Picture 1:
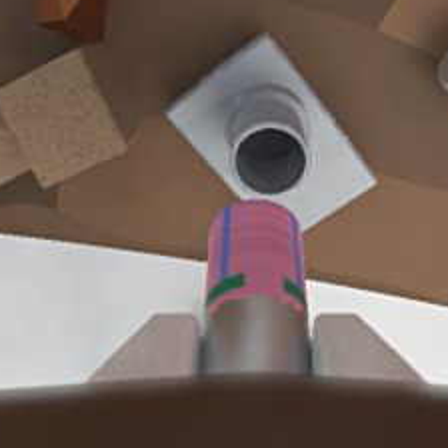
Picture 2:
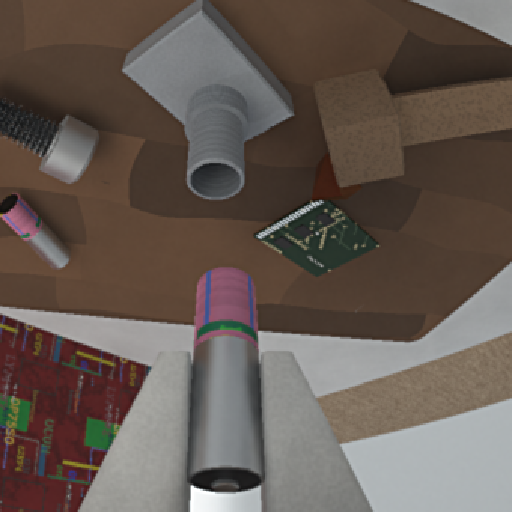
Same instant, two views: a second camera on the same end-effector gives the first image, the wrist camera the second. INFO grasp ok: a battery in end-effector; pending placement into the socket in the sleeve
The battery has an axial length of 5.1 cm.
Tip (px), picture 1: (255, 234)
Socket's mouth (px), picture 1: (270, 161)
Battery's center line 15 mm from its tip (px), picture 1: (255, 301)
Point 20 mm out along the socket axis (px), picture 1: (272, 195)
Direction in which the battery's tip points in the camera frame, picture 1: [0.00, -0.79, 0.62]
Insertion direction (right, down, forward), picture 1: [0.00, -0.62, 0.78]
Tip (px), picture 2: (226, 287)
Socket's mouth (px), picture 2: (215, 180)
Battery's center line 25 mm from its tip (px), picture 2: (225, 370)
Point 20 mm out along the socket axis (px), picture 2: (214, 233)
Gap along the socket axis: 3.71 cm
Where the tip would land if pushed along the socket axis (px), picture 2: (226, 180)
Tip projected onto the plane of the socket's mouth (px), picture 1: (255, 162)

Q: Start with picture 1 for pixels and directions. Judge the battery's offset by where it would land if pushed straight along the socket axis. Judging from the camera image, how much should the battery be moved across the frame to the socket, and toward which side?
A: 3.1 mm toward the right

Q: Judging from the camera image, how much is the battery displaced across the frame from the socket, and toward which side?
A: 3.1 mm toward the left

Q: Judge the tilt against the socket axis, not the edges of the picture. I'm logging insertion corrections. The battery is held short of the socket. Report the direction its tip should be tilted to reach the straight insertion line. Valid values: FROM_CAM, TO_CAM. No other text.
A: FROM_CAM

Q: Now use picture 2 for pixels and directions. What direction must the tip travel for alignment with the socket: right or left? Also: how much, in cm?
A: 0.31 cm left
